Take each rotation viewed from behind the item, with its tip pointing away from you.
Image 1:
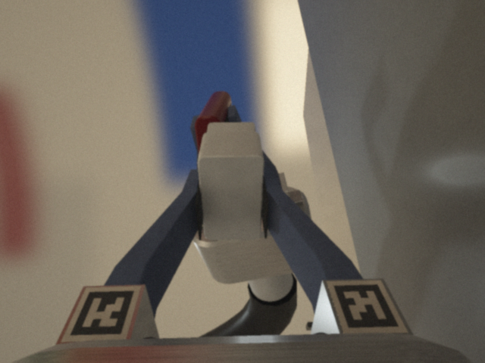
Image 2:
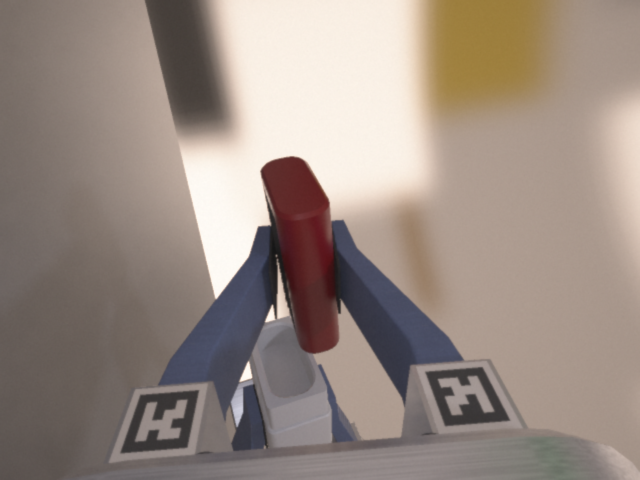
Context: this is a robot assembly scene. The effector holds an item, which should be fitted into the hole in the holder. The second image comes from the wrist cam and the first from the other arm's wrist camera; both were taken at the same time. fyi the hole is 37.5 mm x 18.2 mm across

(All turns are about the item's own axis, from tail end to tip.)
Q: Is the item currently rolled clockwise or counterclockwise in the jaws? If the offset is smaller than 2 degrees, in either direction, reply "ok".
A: Counterclockwise
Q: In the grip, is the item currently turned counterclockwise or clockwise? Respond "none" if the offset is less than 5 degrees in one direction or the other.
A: Counterclockwise
